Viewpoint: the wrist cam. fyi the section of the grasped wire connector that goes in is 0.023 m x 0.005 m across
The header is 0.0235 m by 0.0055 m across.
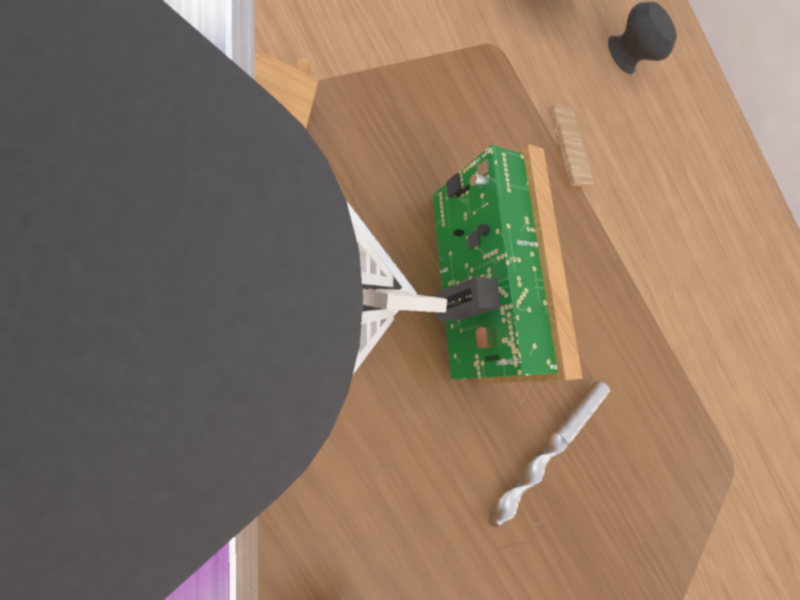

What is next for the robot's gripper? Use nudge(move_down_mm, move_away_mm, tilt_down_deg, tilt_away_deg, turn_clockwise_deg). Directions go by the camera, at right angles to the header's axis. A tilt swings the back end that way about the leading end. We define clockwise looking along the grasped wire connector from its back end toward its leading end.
nudge(-1.6, 6.0, 2, 3, -18)
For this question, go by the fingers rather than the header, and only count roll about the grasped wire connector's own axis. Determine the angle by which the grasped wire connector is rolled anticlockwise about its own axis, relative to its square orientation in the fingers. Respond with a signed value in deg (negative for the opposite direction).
-5
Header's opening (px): (455, 300)
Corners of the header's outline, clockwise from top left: (439, 299), (471, 287), (472, 300), (440, 311)
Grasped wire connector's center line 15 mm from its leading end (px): (397, 300)
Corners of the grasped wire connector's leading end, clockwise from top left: (414, 294), (447, 299), (446, 312), (413, 305)
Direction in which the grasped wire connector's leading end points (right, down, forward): [0.86, 0.06, 0.50]
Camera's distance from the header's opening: 16.8 cm
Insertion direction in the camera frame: [0.89, 0.04, 0.45]
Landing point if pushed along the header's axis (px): (463, 304)
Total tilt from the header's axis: 4°
